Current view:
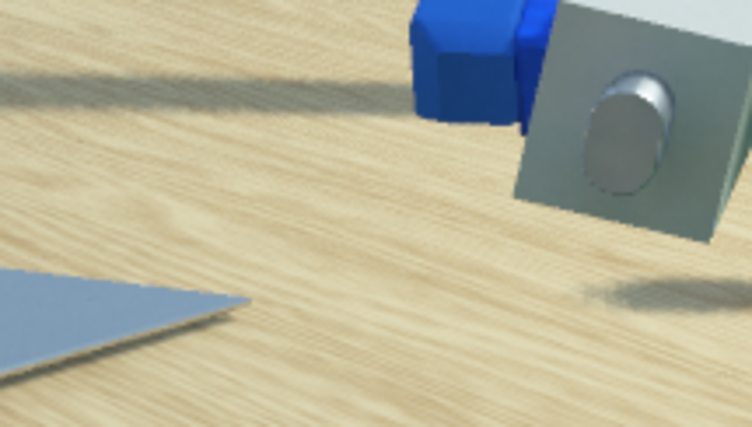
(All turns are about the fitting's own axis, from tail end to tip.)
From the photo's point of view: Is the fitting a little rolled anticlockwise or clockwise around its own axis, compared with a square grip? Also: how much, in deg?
clockwise, 11.7°

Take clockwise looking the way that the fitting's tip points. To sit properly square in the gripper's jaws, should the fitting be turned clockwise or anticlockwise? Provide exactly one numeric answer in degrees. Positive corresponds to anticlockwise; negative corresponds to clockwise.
-11.7

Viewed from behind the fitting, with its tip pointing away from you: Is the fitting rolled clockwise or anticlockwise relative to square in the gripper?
anticlockwise

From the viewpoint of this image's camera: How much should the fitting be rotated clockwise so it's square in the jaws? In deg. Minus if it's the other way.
-11.7
